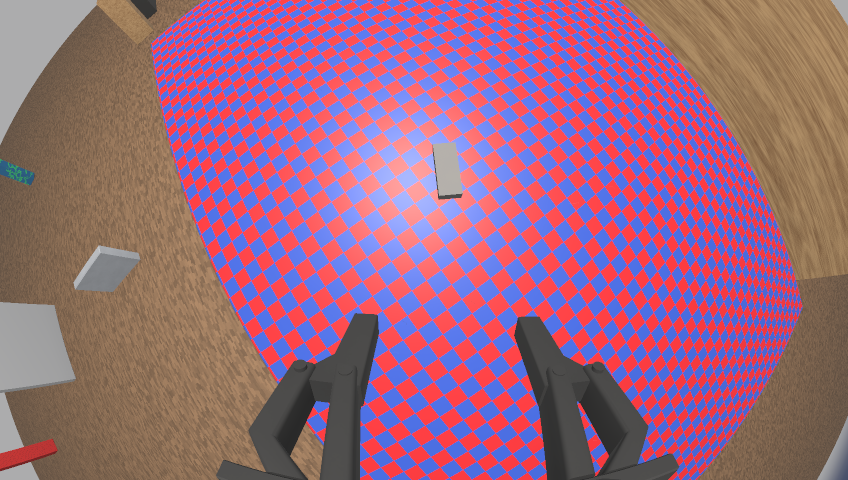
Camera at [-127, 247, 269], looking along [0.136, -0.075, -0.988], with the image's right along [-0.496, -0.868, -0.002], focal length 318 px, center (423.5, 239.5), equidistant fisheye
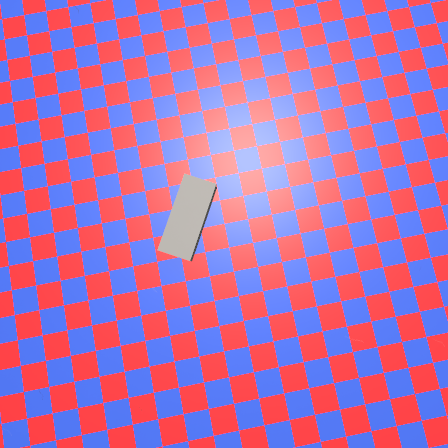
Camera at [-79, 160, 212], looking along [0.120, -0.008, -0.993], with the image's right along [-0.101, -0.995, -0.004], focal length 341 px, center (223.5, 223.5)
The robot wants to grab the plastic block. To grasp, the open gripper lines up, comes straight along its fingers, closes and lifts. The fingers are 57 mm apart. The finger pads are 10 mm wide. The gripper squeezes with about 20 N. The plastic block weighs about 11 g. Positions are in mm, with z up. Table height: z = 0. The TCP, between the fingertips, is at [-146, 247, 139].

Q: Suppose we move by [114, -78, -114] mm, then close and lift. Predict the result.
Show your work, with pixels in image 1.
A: Open fingertips: [415, 140] and [482, 143]
Their height above the table: 25 mm
Way in: clear.
Between the pads: nothing. They close 12 mm short of it.
Answer: The fingers miss it, and close on air.
